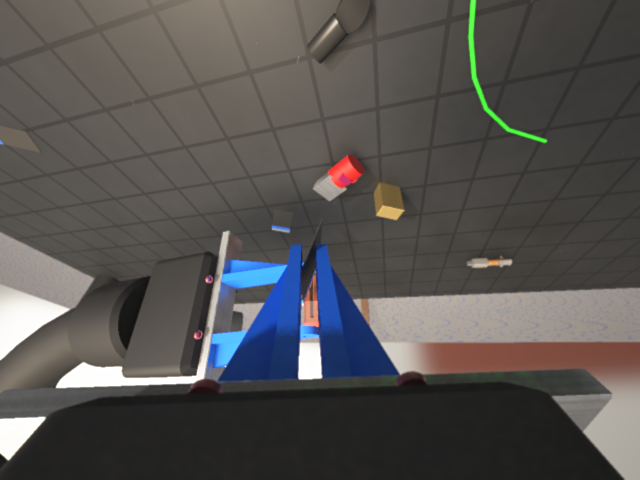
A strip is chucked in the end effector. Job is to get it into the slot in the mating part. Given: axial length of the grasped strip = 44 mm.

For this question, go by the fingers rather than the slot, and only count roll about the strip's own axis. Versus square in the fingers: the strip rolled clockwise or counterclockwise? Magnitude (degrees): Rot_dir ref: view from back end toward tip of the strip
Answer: 20° clockwise

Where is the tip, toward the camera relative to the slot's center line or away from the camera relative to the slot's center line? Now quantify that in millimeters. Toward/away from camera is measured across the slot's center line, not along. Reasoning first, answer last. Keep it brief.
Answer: Tip at (311, 283), slot at (311, 291)
Gap along the axis ≈ 3.5 mm
Pushed straight in, it lands at (311, 285)
Its miss has a component of 6.0 px away from the camera
Scale that way ≈ 1.77 px/mm
Offset = 6.0 / 1.77 = 3.4 mm
So: 3.4 mm away

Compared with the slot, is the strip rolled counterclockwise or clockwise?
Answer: Clockwise
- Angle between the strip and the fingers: 55°
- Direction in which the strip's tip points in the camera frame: [-0.03, 0.48, 0.87]
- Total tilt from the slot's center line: 0°
